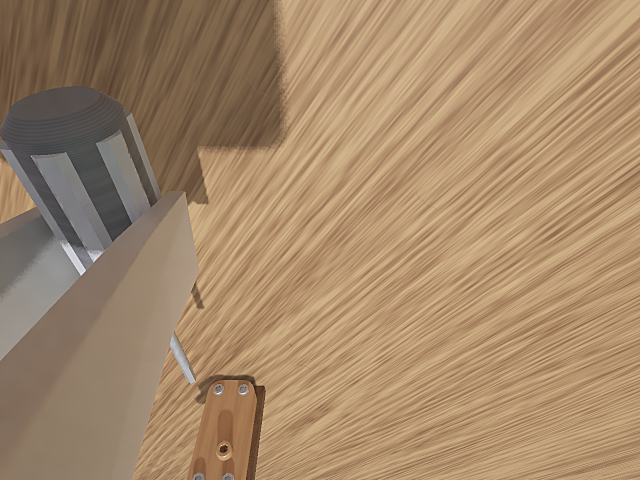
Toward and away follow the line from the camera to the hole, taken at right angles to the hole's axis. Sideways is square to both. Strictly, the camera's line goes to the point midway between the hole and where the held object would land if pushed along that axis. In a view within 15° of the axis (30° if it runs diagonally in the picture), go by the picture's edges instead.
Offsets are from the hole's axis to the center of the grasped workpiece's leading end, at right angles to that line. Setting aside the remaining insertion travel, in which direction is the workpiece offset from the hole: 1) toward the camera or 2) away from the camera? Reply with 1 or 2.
2
